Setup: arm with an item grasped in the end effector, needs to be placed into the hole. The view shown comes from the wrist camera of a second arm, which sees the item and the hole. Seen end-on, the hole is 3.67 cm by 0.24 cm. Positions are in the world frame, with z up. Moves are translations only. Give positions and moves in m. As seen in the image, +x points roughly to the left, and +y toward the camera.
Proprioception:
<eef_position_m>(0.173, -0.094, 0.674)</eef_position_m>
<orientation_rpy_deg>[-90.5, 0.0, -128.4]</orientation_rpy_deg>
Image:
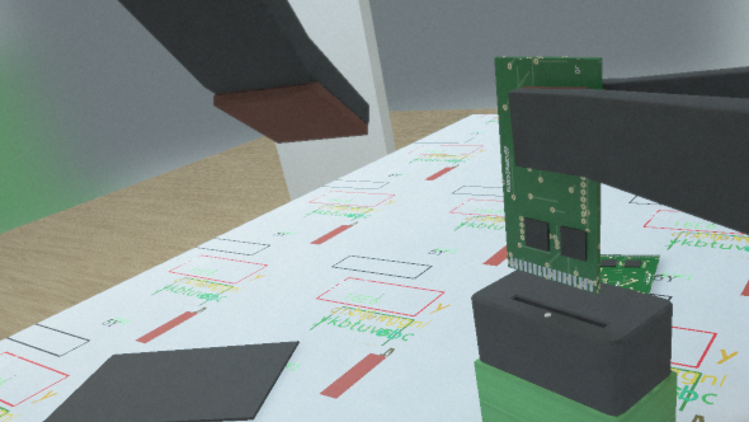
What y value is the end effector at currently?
-0.094
